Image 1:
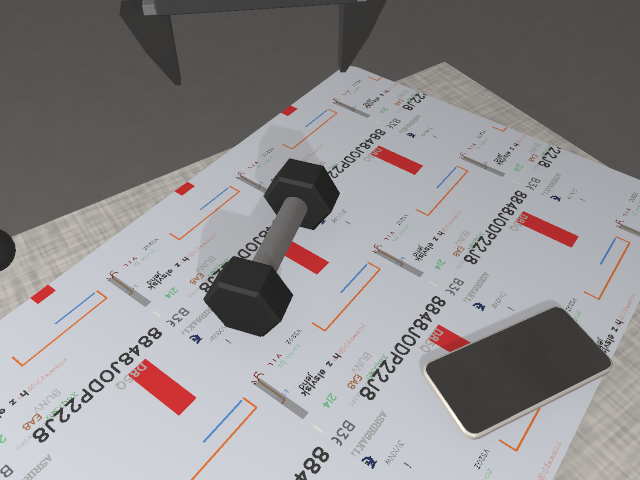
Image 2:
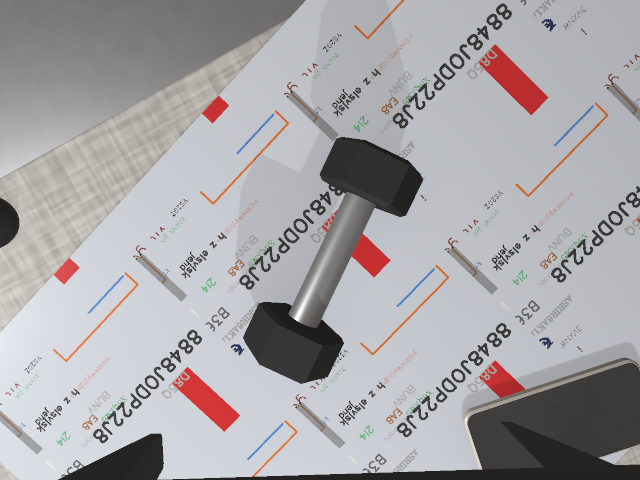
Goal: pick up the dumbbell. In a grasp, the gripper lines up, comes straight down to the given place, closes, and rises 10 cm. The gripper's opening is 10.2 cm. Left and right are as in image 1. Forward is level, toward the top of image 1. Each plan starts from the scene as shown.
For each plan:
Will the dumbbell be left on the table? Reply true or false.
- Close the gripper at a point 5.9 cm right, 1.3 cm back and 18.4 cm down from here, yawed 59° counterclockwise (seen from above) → true
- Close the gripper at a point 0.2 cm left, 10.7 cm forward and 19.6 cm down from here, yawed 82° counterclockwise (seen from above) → true
